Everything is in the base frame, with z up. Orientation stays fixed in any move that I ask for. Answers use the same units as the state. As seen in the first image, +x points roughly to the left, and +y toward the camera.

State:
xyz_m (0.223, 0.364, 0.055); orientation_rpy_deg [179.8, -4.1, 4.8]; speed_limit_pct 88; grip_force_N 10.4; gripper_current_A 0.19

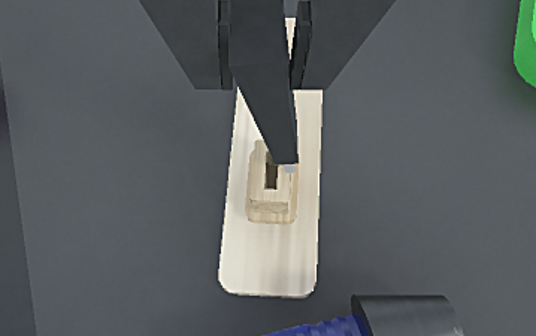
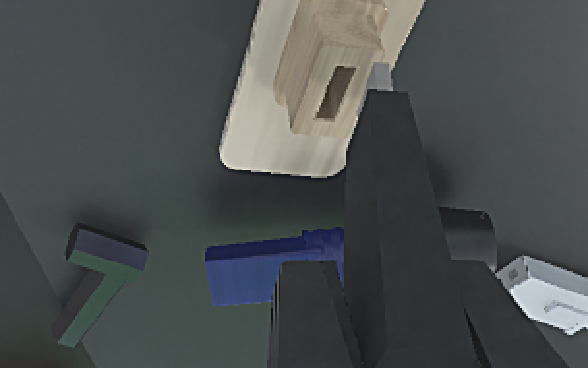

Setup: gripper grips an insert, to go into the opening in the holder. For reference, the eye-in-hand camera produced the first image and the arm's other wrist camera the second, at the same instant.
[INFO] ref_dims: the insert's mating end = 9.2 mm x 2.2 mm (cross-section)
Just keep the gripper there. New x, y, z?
(0.223, 0.364, 0.055)
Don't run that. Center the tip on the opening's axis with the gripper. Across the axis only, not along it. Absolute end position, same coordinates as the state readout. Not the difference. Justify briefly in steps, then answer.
Now at (0.223, 0.364, 0.055)
Move by (0.005, 0.003, 0.000)
x: 0.223 + 0.005 = 0.228
y: 0.364 + 0.003 = 0.367
z: 0.055 + 0.000 = 0.055
=> (0.228, 0.367, 0.055)
